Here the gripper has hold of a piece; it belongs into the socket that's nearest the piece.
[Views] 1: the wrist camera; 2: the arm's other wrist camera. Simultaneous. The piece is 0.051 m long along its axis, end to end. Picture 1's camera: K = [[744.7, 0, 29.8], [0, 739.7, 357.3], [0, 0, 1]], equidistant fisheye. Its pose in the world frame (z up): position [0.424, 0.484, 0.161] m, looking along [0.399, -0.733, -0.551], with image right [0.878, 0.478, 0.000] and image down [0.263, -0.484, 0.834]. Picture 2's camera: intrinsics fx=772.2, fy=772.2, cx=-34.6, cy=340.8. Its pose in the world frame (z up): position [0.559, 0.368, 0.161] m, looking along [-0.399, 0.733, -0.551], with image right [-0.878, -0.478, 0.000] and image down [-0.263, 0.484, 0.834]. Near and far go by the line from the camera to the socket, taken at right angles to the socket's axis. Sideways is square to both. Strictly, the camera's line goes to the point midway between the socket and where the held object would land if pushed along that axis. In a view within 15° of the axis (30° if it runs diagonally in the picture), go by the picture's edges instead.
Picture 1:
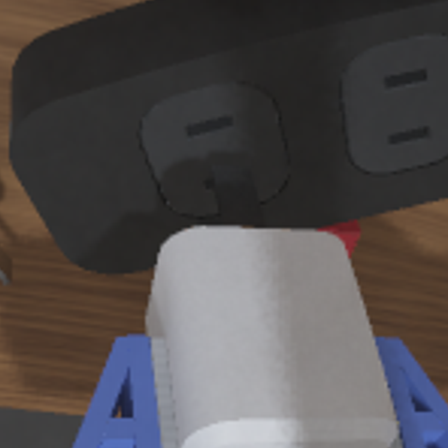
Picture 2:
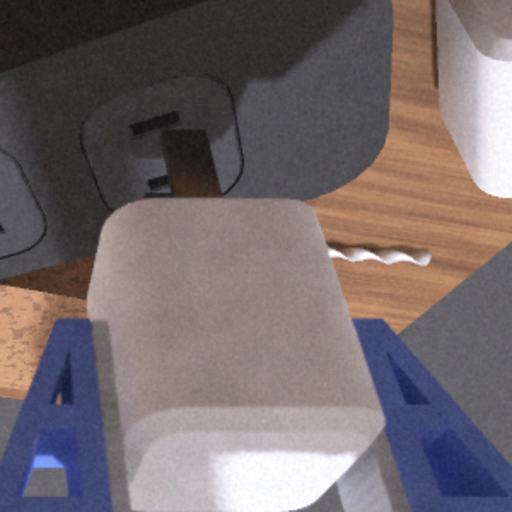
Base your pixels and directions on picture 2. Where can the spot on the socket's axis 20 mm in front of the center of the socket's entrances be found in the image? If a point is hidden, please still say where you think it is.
[182, 250]

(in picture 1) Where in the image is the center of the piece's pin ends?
[221, 196]

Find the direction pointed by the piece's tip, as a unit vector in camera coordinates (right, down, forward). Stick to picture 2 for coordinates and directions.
[0.00, -0.83, 0.55]

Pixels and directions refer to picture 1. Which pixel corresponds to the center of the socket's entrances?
[217, 155]

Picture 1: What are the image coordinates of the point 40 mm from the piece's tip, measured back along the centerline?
[266, 408]

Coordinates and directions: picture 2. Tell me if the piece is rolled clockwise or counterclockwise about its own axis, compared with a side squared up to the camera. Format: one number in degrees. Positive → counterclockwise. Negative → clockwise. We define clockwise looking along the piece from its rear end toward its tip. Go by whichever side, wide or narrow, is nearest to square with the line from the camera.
-20.7

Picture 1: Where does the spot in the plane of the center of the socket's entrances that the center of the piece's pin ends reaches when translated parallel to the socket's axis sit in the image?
[215, 171]

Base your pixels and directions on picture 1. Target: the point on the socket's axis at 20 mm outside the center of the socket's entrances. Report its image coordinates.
[239, 243]

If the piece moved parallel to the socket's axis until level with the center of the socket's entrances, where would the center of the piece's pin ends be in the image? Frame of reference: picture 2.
[166, 136]

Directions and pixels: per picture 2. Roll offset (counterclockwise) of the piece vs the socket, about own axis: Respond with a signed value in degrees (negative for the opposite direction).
-22.9

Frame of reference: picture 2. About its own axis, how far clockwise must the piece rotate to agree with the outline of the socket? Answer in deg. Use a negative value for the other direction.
-22.9

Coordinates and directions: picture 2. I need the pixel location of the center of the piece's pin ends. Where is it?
[172, 164]

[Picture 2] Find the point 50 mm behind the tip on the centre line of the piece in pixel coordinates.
[236, 470]

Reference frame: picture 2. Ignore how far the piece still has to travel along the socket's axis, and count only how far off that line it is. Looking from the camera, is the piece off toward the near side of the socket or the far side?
Near side

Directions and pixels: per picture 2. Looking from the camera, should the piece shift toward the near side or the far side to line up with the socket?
Far side

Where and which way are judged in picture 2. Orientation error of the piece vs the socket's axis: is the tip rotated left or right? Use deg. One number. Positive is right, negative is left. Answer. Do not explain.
0.0

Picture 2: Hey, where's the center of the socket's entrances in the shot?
[163, 153]

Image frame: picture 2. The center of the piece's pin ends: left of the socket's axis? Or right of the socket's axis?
right

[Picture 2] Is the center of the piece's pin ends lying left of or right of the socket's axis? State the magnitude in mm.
right, 1.0 mm

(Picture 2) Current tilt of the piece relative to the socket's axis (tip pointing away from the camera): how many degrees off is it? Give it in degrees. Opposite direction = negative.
0.0

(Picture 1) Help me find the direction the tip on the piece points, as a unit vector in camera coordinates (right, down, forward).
[0.00, -0.83, 0.55]

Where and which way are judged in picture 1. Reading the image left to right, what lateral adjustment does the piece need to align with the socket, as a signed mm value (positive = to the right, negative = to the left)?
+1.1 mm

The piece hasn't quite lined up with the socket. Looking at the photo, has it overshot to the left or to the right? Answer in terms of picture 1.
It has overshot to the left.

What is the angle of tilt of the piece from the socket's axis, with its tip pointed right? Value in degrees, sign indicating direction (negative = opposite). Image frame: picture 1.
0.0
